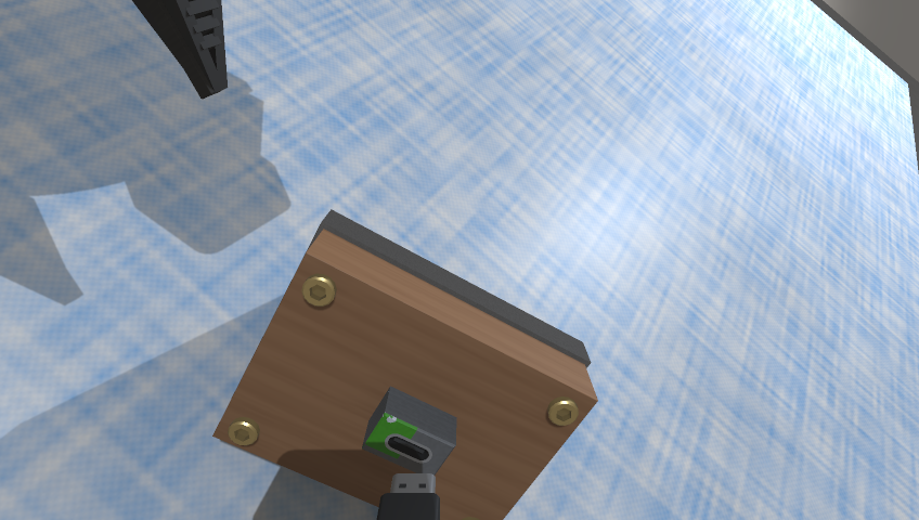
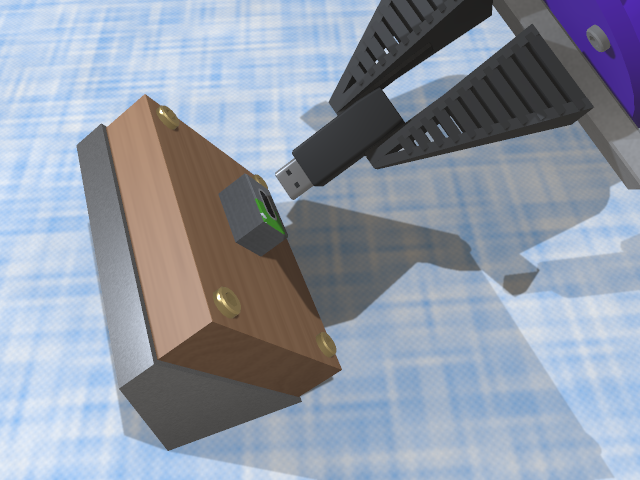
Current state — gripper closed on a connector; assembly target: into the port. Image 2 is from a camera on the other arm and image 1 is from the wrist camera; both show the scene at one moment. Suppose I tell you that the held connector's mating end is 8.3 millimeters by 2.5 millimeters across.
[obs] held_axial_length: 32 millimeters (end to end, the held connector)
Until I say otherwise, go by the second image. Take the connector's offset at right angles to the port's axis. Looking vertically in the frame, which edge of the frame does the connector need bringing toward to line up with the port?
The bottom edge
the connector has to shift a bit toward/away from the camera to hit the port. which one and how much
toward, 2.6 mm
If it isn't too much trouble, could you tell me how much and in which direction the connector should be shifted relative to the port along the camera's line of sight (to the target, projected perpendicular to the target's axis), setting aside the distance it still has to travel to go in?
2.6 mm toward the camera
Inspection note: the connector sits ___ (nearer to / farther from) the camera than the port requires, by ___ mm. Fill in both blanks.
Farther from, 2.6 mm
